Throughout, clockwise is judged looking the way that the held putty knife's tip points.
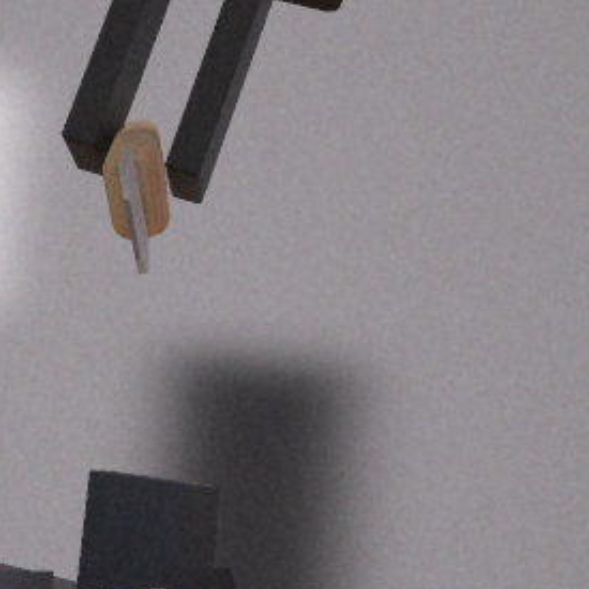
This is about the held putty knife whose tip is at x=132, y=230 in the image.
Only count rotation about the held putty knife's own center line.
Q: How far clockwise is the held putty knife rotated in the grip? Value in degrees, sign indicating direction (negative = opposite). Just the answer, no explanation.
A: 25.2
